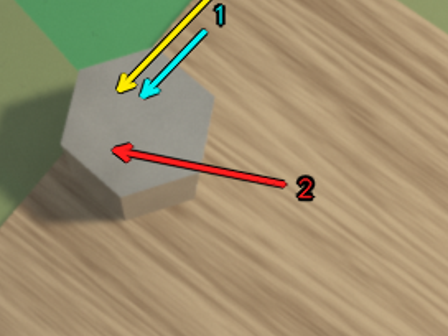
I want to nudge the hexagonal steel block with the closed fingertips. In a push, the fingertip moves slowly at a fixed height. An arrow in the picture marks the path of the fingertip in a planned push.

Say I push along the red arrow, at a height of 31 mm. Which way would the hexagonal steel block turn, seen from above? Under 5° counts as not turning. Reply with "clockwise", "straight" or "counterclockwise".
clockwise
